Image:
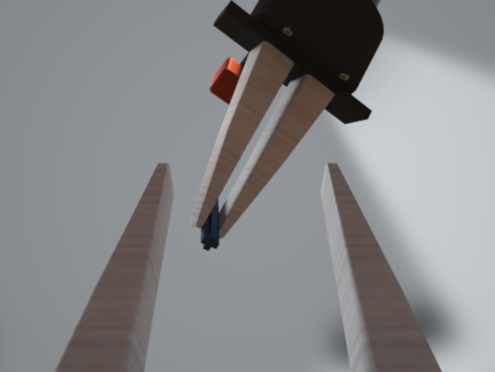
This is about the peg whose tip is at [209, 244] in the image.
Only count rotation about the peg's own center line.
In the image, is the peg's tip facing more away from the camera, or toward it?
toward
